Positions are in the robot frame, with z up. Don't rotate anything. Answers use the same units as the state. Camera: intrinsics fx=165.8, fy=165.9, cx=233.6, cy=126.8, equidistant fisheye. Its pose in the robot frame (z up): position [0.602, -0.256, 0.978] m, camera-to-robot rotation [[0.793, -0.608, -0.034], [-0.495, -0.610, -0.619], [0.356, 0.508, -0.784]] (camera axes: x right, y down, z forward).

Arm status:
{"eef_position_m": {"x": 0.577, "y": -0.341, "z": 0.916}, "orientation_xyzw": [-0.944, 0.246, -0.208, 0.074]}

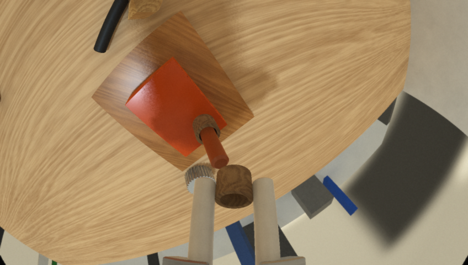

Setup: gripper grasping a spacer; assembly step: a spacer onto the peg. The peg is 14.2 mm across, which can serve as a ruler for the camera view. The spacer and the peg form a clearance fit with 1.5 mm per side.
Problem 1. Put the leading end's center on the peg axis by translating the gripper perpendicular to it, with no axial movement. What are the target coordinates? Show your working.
Now at {"x": 0.577, "y": -0.341, "z": 0.916}
Move by {"x": -0.004, "y": 0.002, "z": 0.000}
x: 0.577 - 0.004 = 0.573
y: -0.341 + 0.002 = -0.339
z: 0.916 + 0.000 = 0.916
=> {"x": 0.573, "y": -0.339, "z": 0.916}
